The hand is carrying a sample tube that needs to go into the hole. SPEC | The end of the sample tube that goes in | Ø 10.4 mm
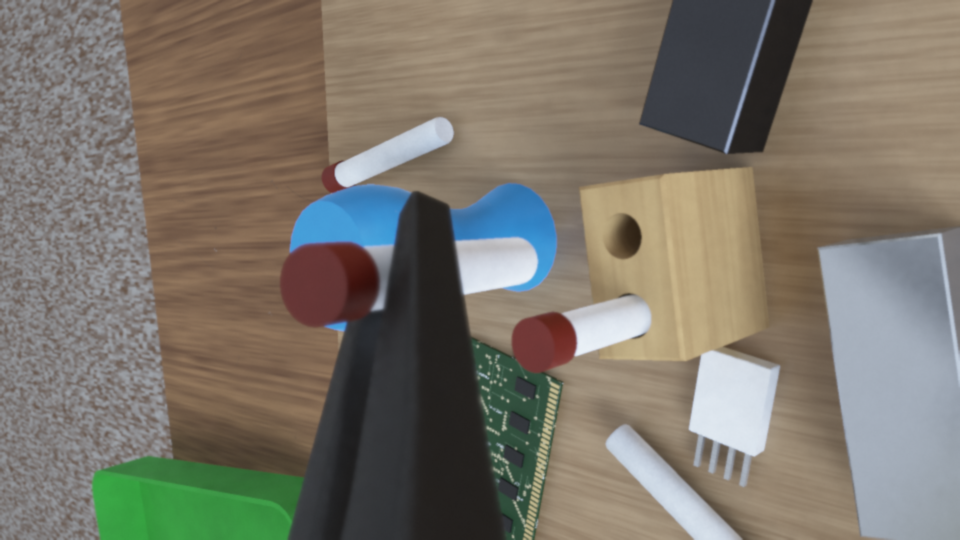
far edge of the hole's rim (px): [602, 239]
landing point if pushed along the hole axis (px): [618, 242]
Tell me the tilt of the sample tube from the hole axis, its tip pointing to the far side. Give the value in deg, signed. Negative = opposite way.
16.0
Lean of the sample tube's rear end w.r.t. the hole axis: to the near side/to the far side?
near side
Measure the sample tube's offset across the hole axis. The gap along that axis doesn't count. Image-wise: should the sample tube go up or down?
Up
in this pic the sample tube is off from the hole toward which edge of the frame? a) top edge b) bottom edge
b
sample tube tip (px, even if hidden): [517, 260]
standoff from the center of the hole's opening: 39.6 mm
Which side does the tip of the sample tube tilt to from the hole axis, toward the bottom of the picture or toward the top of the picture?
down
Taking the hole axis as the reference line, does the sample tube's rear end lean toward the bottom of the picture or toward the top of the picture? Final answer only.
up
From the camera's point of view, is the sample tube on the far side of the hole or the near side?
The far side
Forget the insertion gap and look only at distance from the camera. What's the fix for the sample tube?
Move it toward the camera.
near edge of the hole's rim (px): [641, 232]
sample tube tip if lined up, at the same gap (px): [520, 253]
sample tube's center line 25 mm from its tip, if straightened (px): [436, 275]
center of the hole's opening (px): [621, 236]
